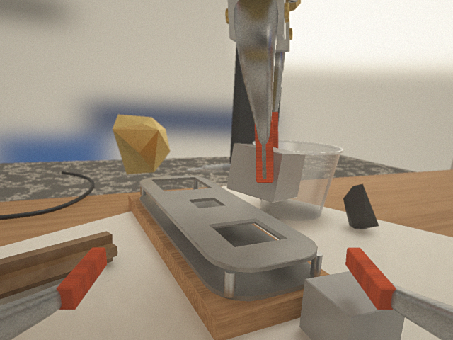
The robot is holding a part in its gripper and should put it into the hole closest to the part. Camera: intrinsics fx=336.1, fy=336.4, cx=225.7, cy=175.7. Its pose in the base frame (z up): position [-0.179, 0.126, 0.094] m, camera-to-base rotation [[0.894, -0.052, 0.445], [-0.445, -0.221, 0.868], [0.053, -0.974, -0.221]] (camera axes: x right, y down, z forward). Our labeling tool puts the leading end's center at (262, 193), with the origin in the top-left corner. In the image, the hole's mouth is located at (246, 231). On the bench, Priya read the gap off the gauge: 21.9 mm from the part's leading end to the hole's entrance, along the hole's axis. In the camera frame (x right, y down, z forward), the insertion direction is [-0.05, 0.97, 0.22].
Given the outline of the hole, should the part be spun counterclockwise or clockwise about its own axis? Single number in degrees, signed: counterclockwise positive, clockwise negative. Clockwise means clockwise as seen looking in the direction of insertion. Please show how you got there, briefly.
Across its leading end, its midline runs from (240, 186) to (285, 200)
Matched to the hole, that would run from (249, 186) to (277, 200)
So it's rolled about 27° counterclockwise
Answer: -27

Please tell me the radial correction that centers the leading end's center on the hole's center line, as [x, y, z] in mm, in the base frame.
[-5.7, 4.3, 0.0]

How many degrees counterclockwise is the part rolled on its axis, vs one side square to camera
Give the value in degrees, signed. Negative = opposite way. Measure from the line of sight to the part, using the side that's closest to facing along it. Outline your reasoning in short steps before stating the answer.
Across its leading end, its midline runs from (240, 186) to (285, 200)
Square to the camera, that would run from (236, 188) to (288, 198)
So it's rolled about 28° clockwise
Answer: -28

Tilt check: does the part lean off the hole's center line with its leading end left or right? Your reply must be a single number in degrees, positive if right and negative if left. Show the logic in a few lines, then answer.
Leading end at (262, 193)
10 mm back along its center line: (265, 174)
If it were straight, that would be at (264, 174)
The difference has a component of 2.0 px right
At about 1.96 px/mm, that's 2.0 / 1.96 = 1.0 mm
Its tail end leans asin(1.0 / 10) = 6° that way, so its leading end points left
Answer: -6

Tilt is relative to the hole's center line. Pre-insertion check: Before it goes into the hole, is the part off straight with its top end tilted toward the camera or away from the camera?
Its top end is tilted 4° away from the camera.

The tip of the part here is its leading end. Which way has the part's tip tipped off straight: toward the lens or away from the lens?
Toward the lens, by 4°.

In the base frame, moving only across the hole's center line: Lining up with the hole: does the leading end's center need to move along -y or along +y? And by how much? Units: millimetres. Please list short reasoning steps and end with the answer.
Move right ≈ -7.1 mm, along [0.84, -0.54, 0.00]
Move farther from the camera ≈ 0.6 mm, along [0.54, 0.84, 0.00]
y: -7.1 × -0.54 + 0.6 × 0.84 = 4.3 mm
Answer: +y, 4.3 mm

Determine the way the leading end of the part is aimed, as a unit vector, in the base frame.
[-0.12, 0.00, -0.99]

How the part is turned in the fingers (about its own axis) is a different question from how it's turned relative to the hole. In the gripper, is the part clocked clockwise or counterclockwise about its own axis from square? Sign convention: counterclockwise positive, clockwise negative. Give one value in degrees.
-25

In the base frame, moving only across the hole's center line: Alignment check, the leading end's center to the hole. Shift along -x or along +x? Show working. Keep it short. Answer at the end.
Move right ≈ -7.1 mm, along [0.84, -0.54, 0.00]
Move farther from the camera ≈ 0.6 mm, along [0.54, 0.84, 0.00]
x: -7.1 × 0.84 + 0.6 × 0.54 = -5.6 mm
Answer: -x

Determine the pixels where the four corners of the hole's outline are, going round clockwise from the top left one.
(211, 225), (254, 219), (282, 237), (235, 245)

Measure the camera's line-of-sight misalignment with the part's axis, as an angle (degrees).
79 deg

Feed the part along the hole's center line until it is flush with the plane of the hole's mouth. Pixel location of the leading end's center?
(259, 232)
